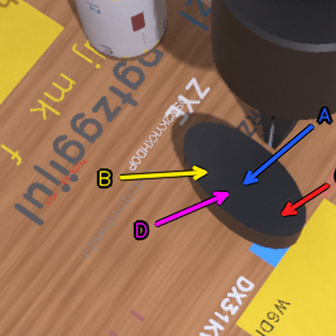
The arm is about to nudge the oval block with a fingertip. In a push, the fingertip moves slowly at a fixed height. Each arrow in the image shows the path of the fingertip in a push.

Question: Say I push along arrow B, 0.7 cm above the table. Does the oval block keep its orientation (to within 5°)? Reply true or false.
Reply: false
